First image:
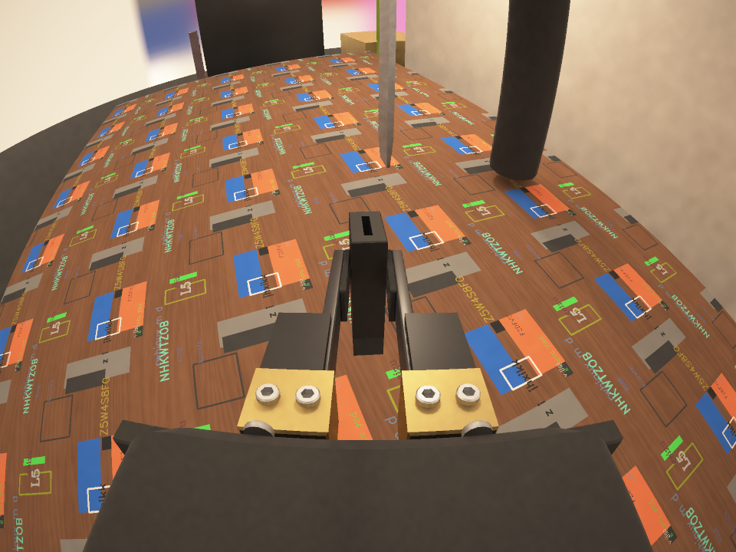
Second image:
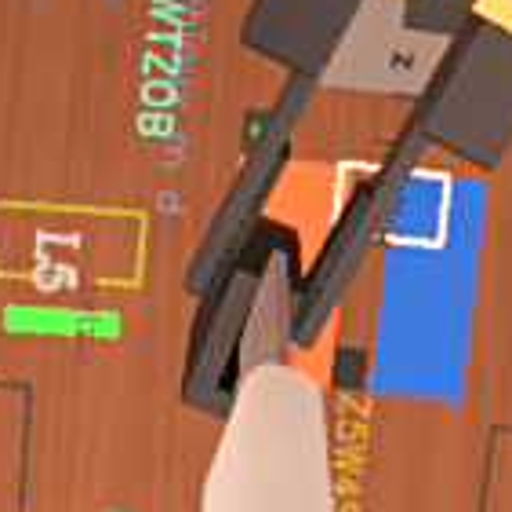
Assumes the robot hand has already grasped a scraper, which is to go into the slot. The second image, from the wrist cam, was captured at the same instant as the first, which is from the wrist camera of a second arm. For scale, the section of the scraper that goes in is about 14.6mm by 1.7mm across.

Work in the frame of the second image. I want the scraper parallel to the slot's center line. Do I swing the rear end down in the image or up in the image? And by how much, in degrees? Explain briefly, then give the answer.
Tip at (263, 285)
50 mm back along its center line: (262, 384)
If it were straight, that would be at (262, 384)
The difference has a component of 0.0 px down in the image
At about 7.92 px/mm, that's 0.0 / 7.92 = 0.0 mm
Its rear end leans asin(0.0 / 50) = 0° that way
Answer: 0°

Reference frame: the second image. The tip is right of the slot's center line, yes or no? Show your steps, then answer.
Tip at (263, 285), slot at (241, 349)
Gap along the axis ≈ 28.6 mm
Pushed straight in, it lands at (263, 243)
Its miss has a component of 22.4 px right
Scale that way ≈ 6.08 px/mm
Offset = 22.4 / 6.08 = 3.7 mm
Answer: yes

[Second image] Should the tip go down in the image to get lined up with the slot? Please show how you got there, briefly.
Tip at (263, 285), slot at (241, 349)
Gap along the axis ≈ 28.6 mm
Pushed straight in, it lands at (263, 243)
Its miss has a component of 105.6 px up in the image
Scale that way ≈ 5.85 px/mm
Offset = 105.6 / 5.85 = 18.1 mm
Answer: yes
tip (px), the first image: (384, 162)
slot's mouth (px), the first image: (366, 225)
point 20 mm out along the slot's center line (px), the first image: (367, 172)
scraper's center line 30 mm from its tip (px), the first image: (386, 55)
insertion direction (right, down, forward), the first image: [-0.01, 0.83, 0.56]
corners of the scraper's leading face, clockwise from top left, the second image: (273, 249), (279, 250), (253, 321), (247, 319)
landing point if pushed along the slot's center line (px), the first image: (382, 249)
